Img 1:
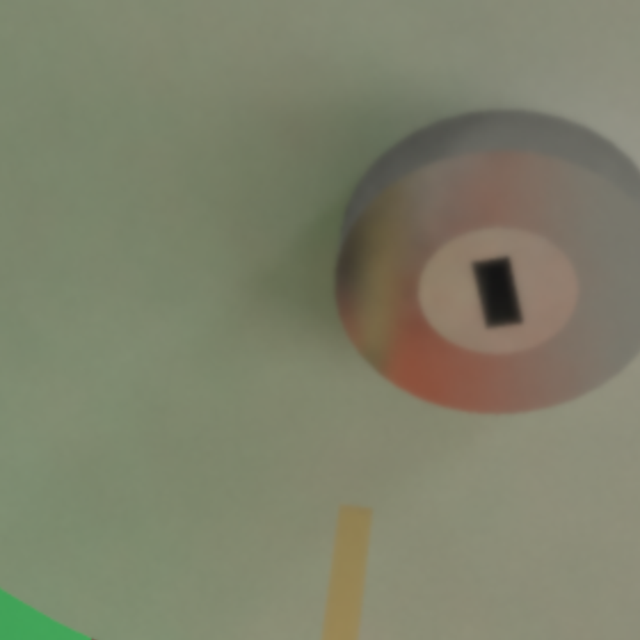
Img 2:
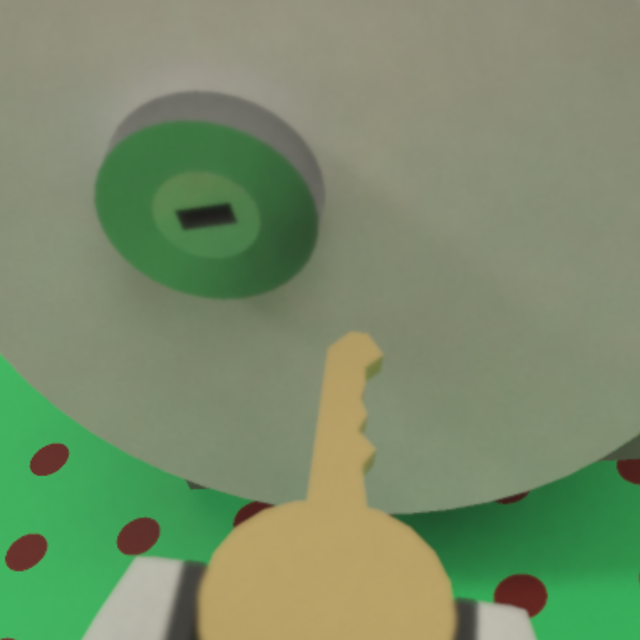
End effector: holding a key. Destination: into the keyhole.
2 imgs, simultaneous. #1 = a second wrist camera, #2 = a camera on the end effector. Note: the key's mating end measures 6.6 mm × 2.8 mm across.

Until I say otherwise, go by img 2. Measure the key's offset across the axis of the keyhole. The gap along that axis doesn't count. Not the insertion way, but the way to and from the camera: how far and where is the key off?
6.9 mm too far from the camera

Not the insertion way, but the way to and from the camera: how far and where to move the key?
6.9 mm closer to the camera

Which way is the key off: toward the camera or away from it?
Away from the camera, 6.9 mm.

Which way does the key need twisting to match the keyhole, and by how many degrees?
Counterclockwise, 19°

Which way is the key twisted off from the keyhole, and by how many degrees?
Clockwise, 19°

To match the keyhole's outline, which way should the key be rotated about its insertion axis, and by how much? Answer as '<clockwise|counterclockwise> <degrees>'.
counterclockwise 19

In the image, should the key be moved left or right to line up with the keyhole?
Left

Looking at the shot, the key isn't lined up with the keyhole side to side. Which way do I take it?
Left

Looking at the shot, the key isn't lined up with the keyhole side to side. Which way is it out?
Right
